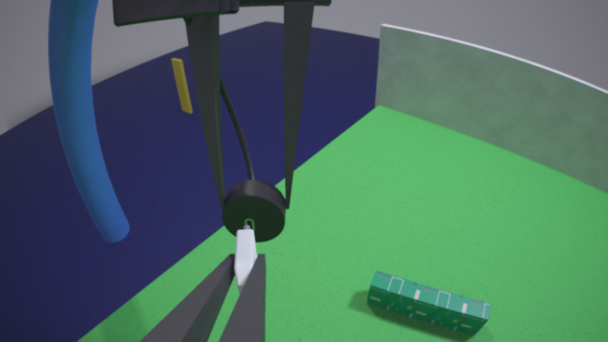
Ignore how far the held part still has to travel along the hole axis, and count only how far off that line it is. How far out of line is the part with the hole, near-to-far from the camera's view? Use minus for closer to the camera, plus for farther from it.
-50.4 mm
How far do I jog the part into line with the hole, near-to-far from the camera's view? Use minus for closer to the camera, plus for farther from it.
+50.4 mm
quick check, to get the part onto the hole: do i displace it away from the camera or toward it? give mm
away from the camera, 50.4 mm
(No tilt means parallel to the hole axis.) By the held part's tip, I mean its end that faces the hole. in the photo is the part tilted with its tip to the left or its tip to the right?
left
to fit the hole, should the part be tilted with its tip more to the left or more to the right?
right
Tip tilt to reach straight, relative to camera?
7° toward the camera.
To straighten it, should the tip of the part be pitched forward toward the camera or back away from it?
The tip should be pitched forward toward the camera.
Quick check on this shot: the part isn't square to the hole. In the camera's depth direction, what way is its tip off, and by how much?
Away from the camera, 7°
